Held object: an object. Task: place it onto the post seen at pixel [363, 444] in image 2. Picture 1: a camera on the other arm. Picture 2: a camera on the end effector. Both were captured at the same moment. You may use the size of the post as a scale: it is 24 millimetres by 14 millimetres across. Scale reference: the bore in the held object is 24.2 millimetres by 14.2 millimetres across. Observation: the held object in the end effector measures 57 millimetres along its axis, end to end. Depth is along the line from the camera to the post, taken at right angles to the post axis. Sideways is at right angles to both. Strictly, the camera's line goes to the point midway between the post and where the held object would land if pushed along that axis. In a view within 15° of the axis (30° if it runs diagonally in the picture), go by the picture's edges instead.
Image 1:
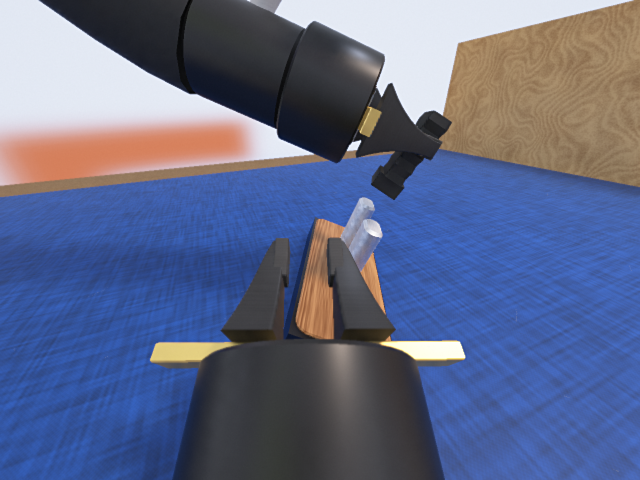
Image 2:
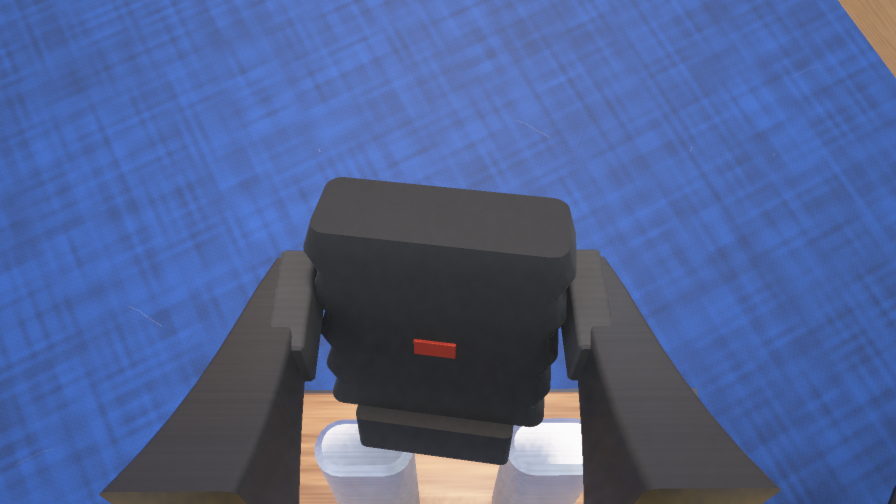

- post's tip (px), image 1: (368, 202)
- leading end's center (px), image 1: (382, 187)
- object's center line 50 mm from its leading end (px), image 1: (429, 126)
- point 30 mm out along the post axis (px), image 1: (385, 170)
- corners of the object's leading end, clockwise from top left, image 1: (371, 176), (392, 190), (394, 200), (370, 184)
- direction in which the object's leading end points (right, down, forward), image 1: [-0.49, 0.72, 0.48]
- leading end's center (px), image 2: (440, 412)
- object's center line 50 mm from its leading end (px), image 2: (441, 245)
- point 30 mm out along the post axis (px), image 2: (348, 394)
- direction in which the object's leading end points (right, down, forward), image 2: [-0.01, 0.71, 0.71]
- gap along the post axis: 20.4 mm
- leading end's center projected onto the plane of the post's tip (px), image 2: (440, 444)
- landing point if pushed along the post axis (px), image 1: (370, 210)
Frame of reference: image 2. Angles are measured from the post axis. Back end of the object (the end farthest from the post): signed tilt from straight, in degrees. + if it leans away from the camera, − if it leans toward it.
9°
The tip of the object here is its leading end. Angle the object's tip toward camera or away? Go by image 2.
away
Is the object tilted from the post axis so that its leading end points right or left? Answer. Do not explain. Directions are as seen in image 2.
left
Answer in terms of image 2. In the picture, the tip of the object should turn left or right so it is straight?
right
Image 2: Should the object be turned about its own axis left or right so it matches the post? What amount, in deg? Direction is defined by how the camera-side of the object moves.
right, 9 degrees
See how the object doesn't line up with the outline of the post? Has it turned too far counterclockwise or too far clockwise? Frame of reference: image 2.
clockwise
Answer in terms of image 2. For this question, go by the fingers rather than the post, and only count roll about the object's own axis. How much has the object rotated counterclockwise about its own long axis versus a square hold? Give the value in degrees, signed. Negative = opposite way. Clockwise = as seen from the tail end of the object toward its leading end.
-9
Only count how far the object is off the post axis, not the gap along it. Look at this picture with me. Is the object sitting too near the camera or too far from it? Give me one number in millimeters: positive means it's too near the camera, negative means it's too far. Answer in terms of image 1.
+17.8 mm
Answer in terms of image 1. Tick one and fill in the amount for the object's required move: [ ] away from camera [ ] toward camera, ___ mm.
Away from camera, 17.8 mm
